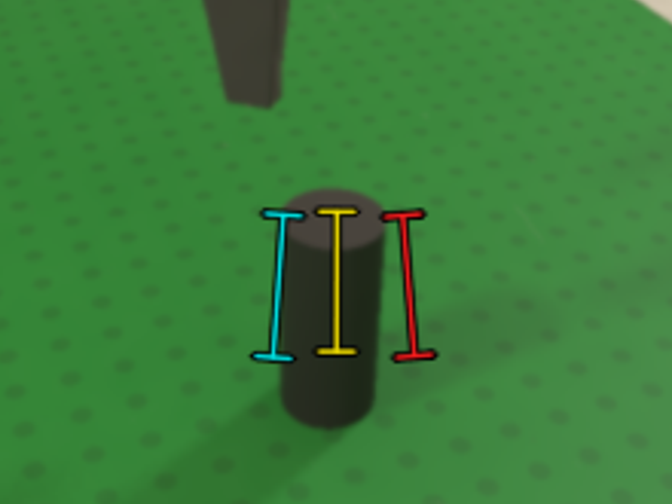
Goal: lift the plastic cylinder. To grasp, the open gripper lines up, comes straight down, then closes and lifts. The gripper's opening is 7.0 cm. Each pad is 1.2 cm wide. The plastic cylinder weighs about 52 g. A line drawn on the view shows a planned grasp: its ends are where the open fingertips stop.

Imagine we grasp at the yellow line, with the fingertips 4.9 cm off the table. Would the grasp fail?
No
